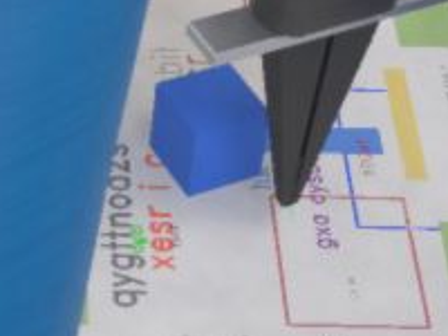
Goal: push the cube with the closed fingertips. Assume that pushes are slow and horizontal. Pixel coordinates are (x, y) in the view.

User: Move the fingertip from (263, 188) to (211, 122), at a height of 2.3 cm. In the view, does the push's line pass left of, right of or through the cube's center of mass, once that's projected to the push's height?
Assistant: Through it

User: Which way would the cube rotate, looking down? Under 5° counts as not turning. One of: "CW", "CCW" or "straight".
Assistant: straight
